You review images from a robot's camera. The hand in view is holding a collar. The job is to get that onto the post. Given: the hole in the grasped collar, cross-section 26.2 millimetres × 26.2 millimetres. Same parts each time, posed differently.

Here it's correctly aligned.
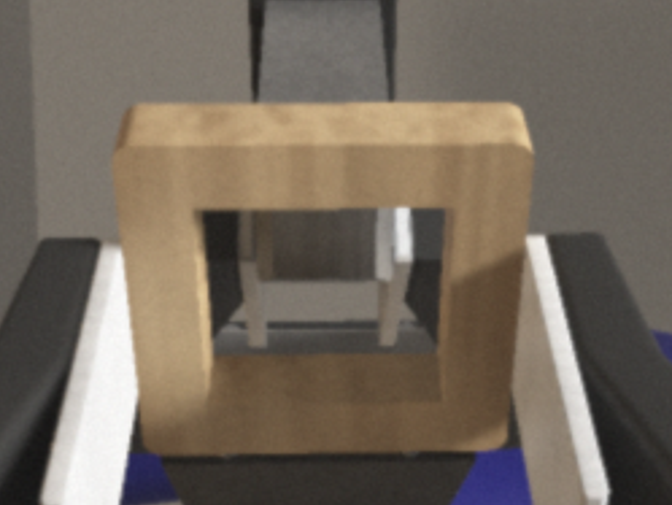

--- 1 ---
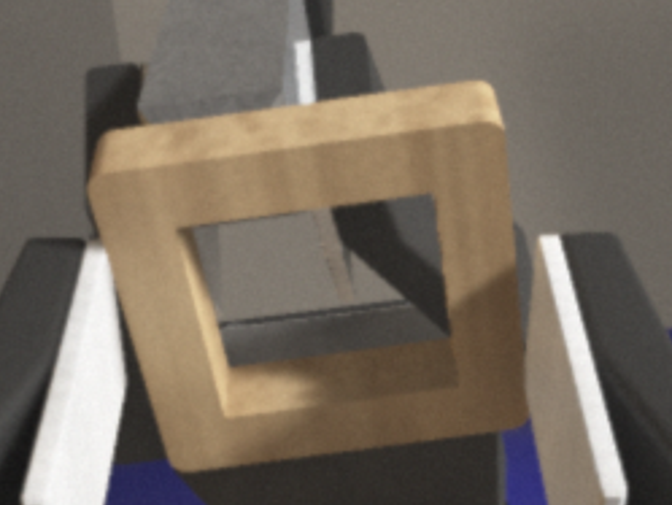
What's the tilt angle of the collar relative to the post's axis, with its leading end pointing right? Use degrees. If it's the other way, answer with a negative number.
-2
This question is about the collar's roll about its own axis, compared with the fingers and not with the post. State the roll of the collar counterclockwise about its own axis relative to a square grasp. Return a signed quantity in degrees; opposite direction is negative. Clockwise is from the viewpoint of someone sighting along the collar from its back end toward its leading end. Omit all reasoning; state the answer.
8
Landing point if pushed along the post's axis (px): [322, 244]

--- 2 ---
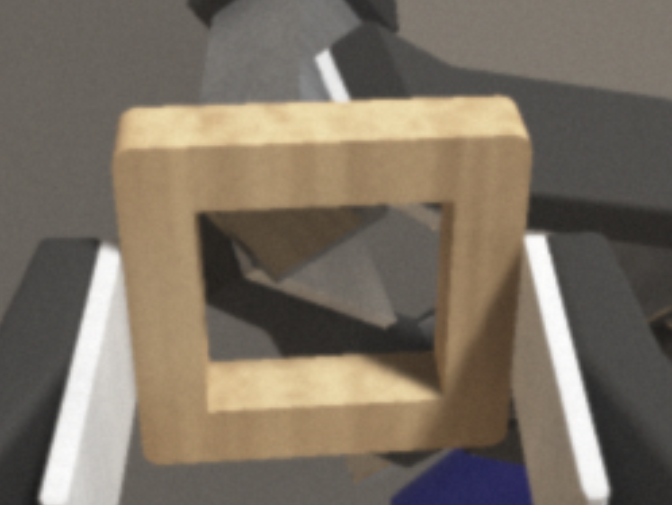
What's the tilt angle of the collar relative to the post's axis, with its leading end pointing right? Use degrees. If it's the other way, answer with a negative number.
-3
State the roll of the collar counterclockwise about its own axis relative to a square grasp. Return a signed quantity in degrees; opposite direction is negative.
0
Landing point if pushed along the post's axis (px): [321, 255]

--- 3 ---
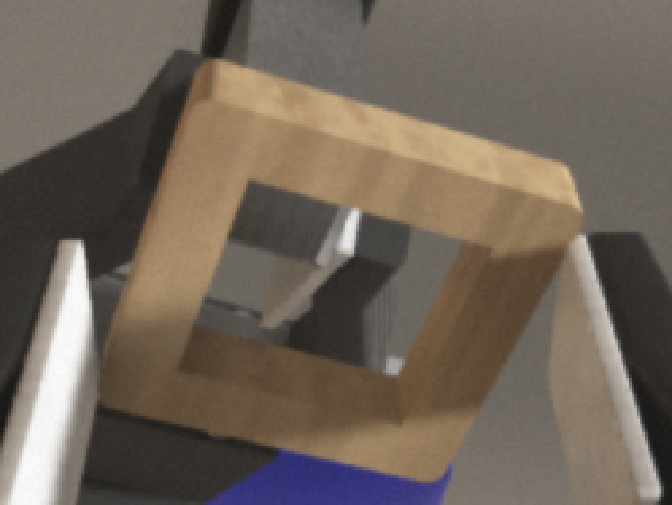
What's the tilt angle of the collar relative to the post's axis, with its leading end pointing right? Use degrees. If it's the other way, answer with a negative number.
0
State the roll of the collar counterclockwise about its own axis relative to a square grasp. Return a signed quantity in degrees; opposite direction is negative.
-20
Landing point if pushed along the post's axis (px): [328, 218]

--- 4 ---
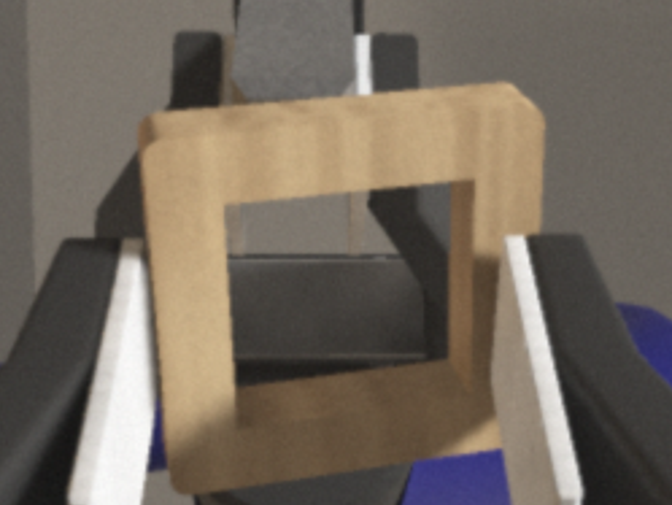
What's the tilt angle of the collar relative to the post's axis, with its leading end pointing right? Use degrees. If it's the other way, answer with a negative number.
-11
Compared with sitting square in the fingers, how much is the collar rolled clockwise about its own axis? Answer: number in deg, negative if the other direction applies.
-1
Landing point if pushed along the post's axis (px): [334, 138]
